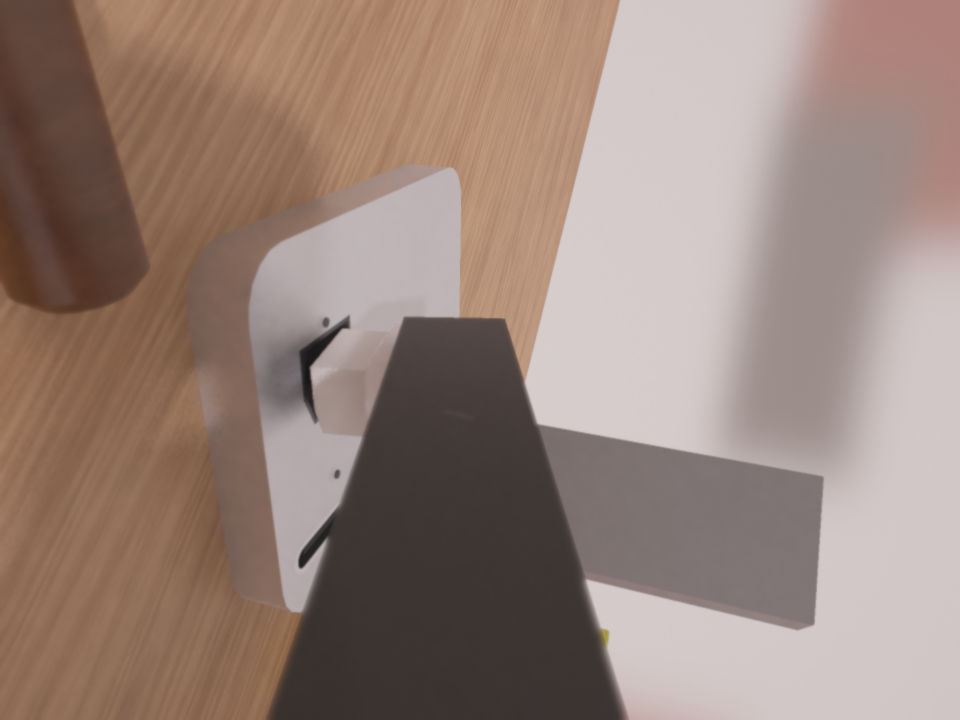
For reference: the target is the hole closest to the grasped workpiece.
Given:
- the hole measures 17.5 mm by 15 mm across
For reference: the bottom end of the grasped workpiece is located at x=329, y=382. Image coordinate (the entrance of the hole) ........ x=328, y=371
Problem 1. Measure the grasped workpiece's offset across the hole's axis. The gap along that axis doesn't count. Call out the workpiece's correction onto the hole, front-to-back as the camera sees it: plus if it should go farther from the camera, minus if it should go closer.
+5.8 mm
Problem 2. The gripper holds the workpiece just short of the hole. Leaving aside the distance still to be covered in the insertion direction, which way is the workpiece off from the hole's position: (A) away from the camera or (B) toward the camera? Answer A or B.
B
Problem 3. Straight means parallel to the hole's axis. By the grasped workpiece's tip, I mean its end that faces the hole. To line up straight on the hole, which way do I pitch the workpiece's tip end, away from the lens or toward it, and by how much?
Away from the lens, 8°
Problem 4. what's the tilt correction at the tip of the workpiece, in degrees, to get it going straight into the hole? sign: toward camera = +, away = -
-8°
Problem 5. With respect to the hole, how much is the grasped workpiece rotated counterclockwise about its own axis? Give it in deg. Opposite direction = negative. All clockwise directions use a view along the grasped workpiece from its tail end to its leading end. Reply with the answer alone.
0
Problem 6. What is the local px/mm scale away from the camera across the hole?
2.4
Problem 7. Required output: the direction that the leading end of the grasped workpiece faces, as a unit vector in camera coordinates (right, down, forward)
[-0.99, -0.07, 0.11]
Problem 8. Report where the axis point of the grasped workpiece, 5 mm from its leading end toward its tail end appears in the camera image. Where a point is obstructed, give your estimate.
x=356, y=384
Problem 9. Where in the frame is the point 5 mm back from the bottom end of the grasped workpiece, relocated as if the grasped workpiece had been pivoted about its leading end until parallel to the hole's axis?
x=354, y=387
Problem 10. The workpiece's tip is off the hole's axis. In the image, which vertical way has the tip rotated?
Down
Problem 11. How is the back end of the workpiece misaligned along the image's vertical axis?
Tilted up
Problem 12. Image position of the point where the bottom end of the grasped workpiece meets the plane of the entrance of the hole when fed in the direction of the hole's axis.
x=312, y=379
